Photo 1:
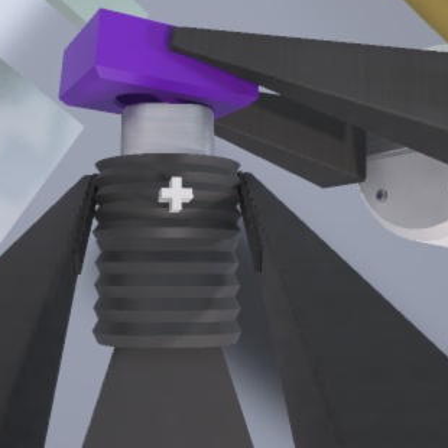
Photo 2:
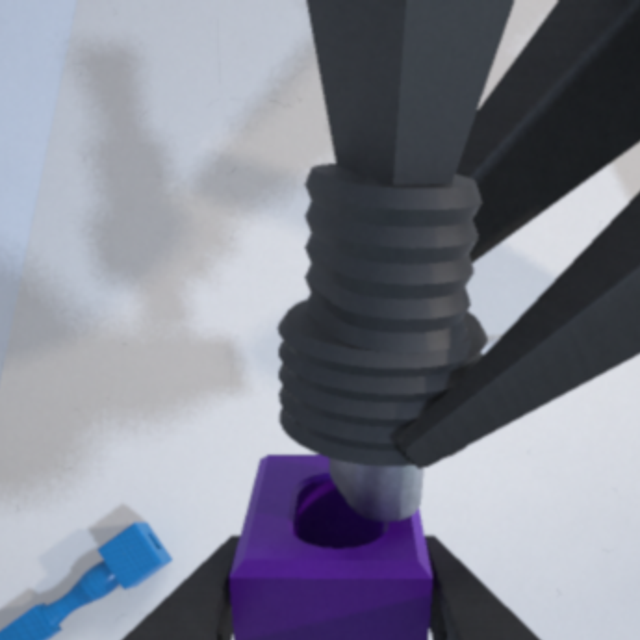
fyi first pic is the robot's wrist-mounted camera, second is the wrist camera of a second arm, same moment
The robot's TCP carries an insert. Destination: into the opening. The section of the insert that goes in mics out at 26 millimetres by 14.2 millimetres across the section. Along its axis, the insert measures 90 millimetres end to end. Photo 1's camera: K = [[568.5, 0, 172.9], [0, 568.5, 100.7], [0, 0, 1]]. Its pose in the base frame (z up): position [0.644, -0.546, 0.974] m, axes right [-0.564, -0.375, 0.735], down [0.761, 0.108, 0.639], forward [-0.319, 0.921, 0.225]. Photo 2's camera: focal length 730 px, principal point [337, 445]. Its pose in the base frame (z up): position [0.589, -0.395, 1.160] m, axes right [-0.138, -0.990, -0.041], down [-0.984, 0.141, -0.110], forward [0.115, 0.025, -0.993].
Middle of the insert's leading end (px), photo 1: [168, 110]
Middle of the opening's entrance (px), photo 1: [164, 106]
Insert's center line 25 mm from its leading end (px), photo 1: [167, 199]
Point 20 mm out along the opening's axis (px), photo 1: [160, 173]
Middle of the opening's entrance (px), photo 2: [338, 506]
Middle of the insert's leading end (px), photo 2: [373, 488]
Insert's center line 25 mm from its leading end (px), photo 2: [379, 374]
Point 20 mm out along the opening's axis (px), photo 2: [338, 415]
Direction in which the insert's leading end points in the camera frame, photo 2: [-0.02, 0.89, 0.45]
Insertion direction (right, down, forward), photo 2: [0.00, 0.91, 0.41]
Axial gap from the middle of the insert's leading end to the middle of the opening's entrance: 3.1 mm
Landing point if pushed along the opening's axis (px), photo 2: [373, 502]
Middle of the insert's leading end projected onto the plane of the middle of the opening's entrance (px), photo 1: [168, 99]

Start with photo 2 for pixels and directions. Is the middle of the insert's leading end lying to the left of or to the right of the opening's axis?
Right

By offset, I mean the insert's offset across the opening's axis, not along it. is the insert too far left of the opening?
no

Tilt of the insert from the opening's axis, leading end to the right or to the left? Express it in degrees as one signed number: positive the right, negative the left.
-1

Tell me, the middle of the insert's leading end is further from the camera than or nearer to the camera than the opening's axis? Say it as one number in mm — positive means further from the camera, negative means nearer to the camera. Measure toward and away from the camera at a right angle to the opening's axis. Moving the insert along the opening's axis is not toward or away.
+2.0

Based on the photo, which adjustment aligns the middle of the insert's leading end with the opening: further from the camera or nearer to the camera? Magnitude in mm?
Nearer, 2.0 mm

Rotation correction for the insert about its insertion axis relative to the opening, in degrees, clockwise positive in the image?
+20

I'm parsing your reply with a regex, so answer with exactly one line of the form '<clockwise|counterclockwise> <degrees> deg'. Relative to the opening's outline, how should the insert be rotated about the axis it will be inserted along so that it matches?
clockwise 20 deg

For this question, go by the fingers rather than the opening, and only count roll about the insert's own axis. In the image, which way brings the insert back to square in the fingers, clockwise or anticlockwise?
anticlockwise

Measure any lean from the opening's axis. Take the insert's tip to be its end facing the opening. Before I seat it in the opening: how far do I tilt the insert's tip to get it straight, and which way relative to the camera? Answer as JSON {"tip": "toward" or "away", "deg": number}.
{"tip": "toward", "deg": 3}

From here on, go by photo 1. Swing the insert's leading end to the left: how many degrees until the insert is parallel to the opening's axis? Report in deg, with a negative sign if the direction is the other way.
-3

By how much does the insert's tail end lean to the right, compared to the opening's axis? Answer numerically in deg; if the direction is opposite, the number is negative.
+3
